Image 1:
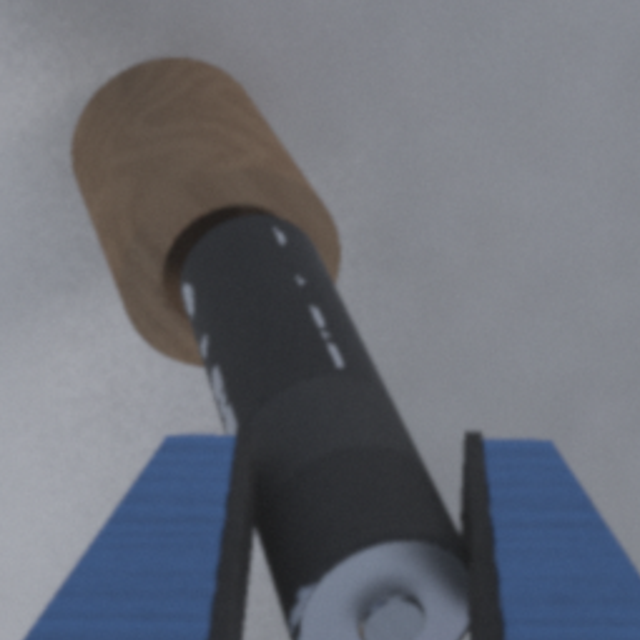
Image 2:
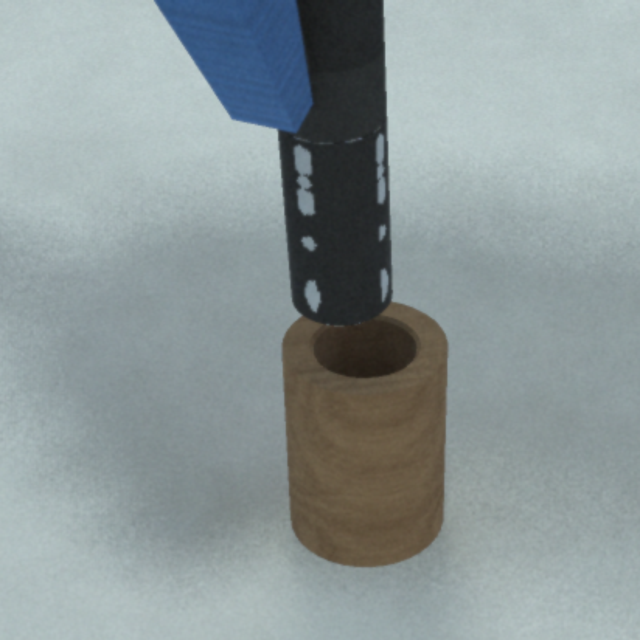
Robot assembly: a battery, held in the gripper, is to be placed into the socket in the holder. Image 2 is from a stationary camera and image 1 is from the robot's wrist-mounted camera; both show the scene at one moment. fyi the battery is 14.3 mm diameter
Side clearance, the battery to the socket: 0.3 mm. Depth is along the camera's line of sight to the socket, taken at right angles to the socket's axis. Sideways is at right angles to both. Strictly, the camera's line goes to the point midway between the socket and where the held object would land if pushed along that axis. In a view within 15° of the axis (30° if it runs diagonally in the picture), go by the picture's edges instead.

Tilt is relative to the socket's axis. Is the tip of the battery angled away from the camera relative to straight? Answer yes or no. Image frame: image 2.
yes

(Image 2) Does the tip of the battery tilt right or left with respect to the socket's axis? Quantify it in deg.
2° right

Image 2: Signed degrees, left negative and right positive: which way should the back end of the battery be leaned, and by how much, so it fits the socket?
+2°

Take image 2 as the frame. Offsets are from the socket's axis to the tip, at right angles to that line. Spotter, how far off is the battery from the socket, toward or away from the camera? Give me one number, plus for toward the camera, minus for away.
-1.4 mm

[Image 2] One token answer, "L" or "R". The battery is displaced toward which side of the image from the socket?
L

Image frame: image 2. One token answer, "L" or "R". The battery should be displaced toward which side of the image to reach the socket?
R

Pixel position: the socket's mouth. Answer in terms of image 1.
(233, 271)

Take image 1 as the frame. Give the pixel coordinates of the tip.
(250, 276)

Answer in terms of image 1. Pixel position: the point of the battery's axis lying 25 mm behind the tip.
(308, 416)

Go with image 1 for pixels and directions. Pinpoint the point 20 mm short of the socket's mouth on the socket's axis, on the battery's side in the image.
(286, 371)

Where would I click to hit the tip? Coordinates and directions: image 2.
(342, 297)

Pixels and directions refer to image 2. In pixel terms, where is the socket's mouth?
(365, 345)

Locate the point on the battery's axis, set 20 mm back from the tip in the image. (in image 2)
(335, 177)

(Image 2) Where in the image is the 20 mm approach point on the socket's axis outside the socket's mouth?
(363, 225)

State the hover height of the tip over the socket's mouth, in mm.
7.4

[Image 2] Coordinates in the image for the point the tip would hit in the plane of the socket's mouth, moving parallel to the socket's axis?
(343, 339)

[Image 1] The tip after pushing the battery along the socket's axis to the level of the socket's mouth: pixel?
(232, 242)
